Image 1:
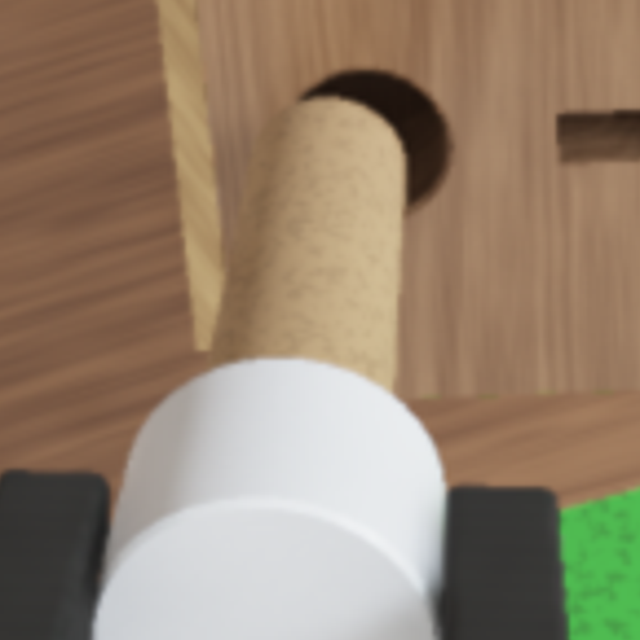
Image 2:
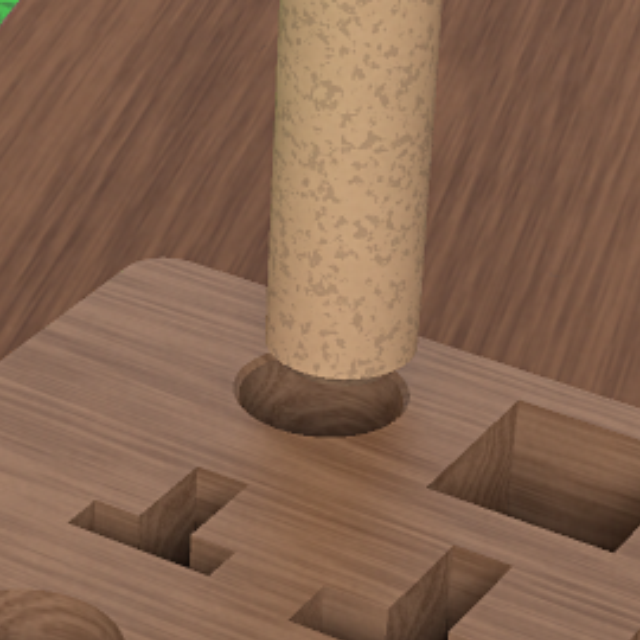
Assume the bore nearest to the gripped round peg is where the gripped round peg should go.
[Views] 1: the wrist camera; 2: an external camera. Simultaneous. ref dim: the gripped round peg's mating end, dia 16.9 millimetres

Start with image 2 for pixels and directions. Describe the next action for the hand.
Move the gripped round peg 1.8 mm left and 3.5 mm to the near side. Then slide it straight in.
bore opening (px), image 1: (365, 147)
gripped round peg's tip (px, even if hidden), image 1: (328, 159)
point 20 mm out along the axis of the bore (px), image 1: (357, 236)
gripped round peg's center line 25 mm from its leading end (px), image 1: (312, 279)
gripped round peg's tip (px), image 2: (340, 356)
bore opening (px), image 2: (321, 390)
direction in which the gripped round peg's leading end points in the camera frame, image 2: [-0.01, 0.84, 0.55]
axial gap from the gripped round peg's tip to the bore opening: 2.5 mm
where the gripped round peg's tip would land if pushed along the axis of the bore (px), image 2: (339, 375)
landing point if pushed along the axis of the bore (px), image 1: (329, 149)
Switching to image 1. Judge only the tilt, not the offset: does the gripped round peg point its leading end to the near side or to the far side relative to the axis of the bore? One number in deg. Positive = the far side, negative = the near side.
-1.1
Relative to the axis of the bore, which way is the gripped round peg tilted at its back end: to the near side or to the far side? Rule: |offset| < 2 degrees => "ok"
ok
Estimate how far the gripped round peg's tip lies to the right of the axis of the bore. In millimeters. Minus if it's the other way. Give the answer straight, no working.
-3.9
